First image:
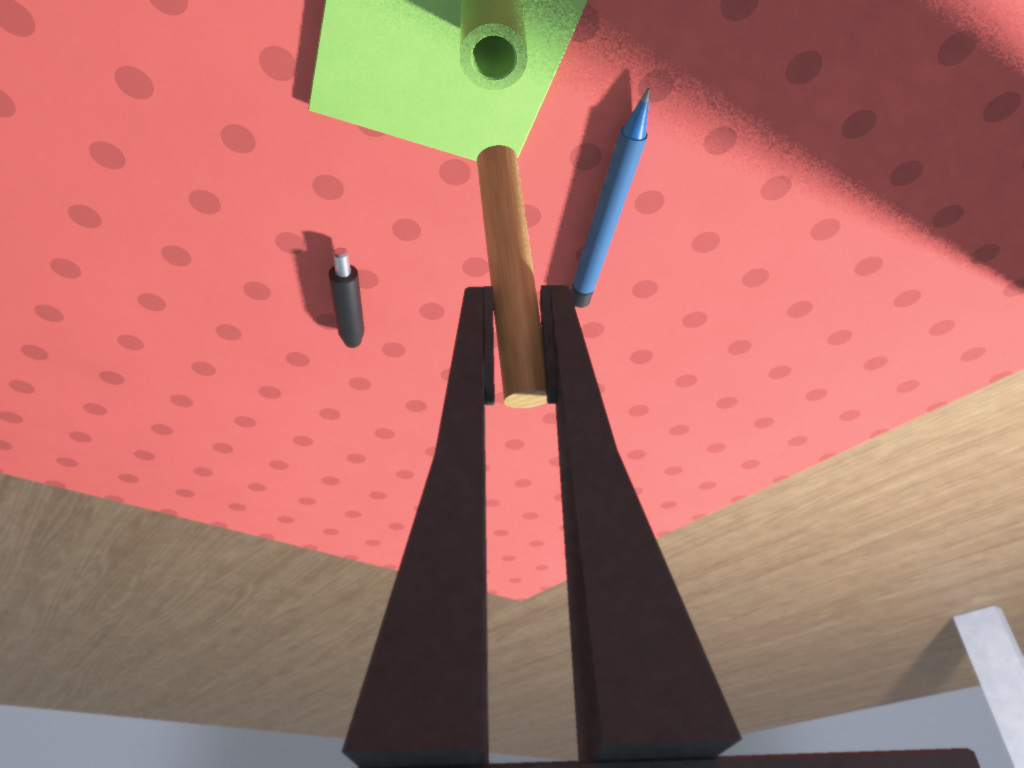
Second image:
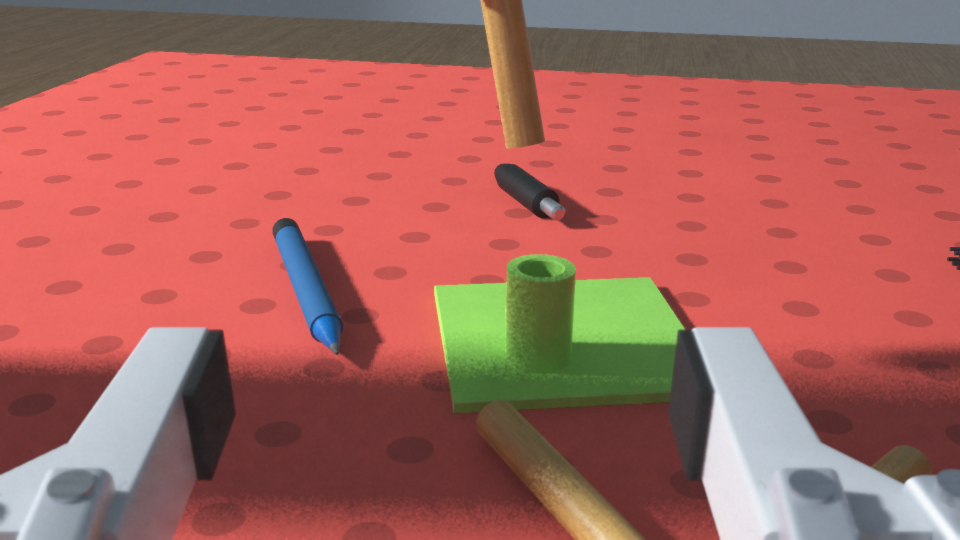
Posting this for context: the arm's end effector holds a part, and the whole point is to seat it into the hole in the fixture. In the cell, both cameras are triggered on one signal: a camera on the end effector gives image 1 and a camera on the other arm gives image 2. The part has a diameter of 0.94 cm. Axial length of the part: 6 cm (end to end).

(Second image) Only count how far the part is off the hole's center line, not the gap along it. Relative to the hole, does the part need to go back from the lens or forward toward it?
Forward toward the lens, 7.5 mm.

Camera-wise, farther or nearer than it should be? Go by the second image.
Farther

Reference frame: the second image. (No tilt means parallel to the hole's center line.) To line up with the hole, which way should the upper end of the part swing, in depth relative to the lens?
Toward the lens

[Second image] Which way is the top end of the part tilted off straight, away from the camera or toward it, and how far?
Away from the camera, 10 degrees

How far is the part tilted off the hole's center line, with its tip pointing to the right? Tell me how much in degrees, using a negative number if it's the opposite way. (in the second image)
11

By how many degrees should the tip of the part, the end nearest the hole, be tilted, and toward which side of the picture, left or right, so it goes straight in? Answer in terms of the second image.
11° to the left
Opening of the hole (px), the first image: (493, 58)
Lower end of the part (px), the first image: (496, 159)
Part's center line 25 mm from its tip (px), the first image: (508, 251)
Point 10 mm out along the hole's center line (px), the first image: (494, 80)
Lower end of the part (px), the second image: (525, 144)
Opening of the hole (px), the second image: (541, 267)
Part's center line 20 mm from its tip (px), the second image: (511, 59)
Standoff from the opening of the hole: 28.5 mm
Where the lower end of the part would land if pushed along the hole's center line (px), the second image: (522, 255)
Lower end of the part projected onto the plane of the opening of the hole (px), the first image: (495, 91)

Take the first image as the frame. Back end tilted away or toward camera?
away

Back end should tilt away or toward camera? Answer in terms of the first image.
toward

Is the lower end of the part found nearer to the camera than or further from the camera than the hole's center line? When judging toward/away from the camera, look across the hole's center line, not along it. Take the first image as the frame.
Further
